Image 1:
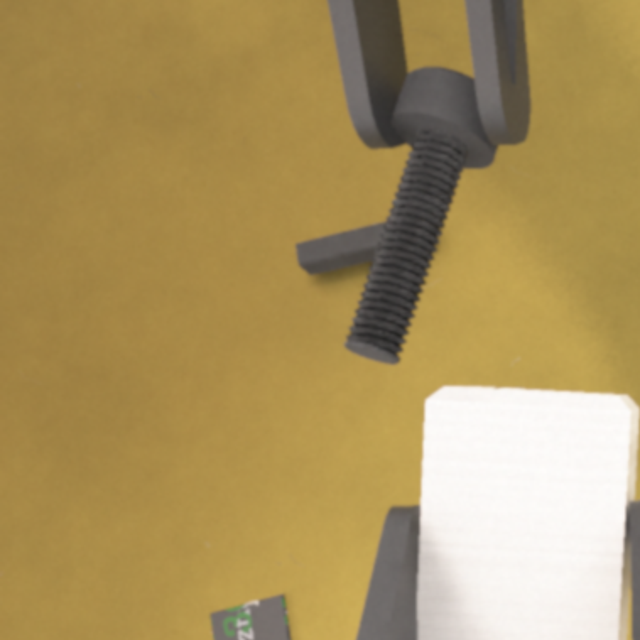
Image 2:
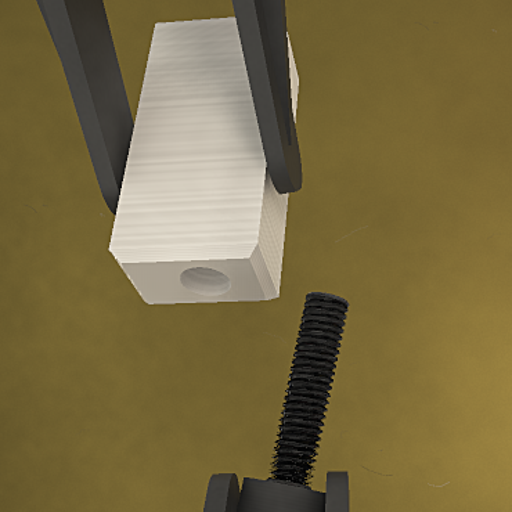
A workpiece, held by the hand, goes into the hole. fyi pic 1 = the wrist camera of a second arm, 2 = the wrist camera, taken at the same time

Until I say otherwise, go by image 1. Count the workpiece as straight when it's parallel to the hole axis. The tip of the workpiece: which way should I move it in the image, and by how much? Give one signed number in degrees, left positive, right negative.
-14°
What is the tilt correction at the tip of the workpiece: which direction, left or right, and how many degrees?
Right, 14°
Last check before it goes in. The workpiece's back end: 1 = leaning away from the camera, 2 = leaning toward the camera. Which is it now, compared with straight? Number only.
1
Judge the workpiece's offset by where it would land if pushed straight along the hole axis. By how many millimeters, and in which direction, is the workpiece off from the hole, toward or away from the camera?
7.0 mm away from the camera
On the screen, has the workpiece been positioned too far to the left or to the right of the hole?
It has been positioned too far to the left.
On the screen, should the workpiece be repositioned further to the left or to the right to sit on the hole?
It should be repositioned further to the right.
